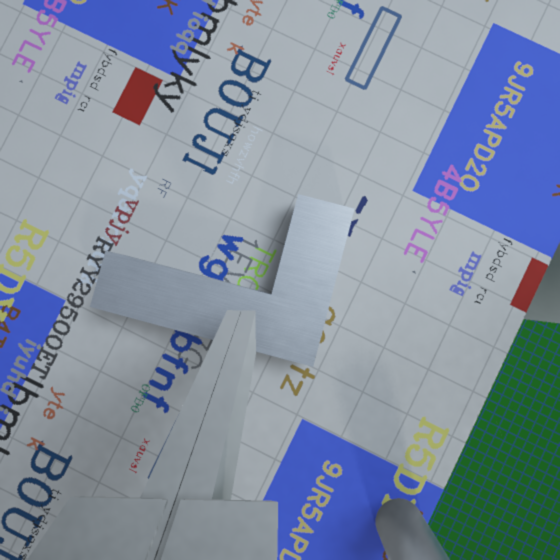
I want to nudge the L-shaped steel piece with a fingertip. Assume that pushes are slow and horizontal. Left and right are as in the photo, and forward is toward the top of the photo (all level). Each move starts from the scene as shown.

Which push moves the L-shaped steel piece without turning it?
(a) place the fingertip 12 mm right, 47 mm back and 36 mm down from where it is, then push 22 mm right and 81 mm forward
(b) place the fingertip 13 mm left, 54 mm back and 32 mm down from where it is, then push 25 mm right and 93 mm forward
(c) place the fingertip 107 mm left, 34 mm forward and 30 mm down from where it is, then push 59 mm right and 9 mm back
(c)

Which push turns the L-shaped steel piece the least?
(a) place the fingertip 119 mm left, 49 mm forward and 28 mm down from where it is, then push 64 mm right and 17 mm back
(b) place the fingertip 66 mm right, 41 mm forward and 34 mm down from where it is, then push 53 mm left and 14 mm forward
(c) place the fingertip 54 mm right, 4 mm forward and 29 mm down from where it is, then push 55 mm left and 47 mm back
(a)

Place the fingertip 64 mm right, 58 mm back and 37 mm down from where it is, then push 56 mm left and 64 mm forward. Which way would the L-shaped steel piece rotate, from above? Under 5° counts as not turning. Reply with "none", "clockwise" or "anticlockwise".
none

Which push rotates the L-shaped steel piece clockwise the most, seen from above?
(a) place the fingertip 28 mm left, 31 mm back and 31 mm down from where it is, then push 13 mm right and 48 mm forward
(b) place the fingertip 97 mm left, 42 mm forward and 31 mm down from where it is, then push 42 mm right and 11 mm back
(a)
